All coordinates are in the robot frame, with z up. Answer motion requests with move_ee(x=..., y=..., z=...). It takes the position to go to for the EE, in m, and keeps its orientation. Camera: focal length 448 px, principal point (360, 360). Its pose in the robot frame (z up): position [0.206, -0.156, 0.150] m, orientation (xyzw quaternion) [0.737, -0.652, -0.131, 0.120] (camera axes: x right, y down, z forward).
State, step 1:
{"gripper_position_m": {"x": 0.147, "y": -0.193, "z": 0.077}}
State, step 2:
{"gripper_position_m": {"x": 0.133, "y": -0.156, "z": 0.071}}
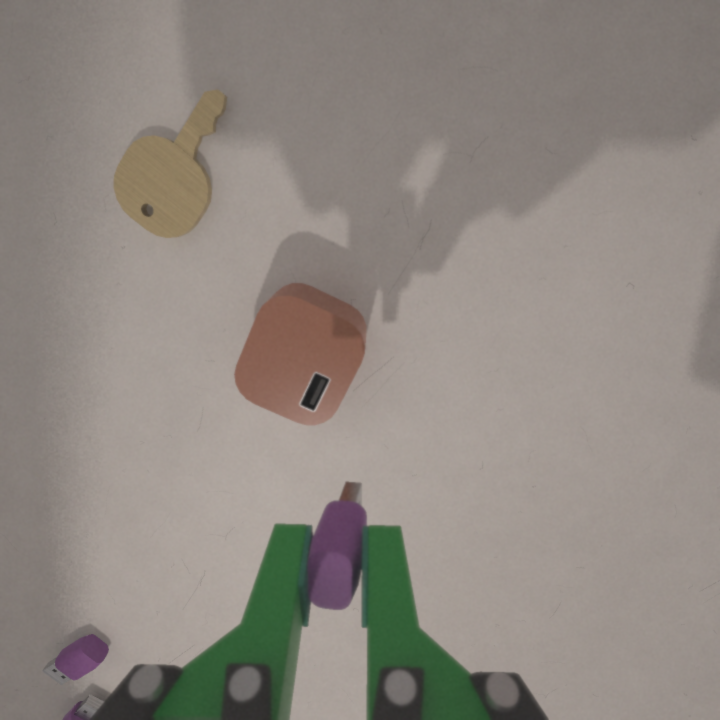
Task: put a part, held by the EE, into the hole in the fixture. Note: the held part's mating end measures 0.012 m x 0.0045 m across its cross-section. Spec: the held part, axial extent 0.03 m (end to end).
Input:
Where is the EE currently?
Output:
{"x": 0.133, "y": -0.156, "z": 0.071}
